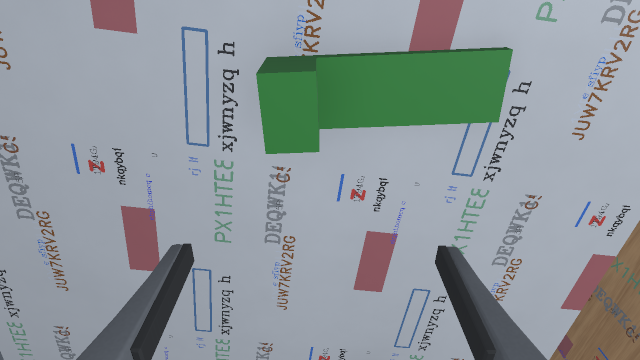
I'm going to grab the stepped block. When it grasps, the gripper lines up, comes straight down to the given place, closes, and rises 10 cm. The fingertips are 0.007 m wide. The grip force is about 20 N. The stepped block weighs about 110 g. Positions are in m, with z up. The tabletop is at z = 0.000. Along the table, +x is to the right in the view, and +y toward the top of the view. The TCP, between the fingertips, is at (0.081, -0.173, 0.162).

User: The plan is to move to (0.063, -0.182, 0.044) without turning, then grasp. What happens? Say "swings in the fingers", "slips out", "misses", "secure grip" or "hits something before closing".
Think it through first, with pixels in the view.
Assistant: Open fingertips: (224, 132) and (345, 133)
Their height above the table: 0.044 m
Way in: clear.
The fingers overlap it by 0.003 m from their tips.
Width at the pads: 0.031 m
Once gripped, the pads press on it head-on.
Weight: about 110 g
Center of mass: (344, 96), 0.035 m horizontally from the middle of where it's gripped
The pads can hold that.
Answer: secure grip

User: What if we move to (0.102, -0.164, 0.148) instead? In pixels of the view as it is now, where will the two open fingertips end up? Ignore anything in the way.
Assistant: (269, 197) and (494, 199)

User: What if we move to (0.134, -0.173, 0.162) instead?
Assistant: (376, 251) and (617, 252)

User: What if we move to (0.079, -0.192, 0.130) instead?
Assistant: (220, 237) and (401, 238)

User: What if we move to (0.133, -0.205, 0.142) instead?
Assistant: (361, 283) and (545, 284)
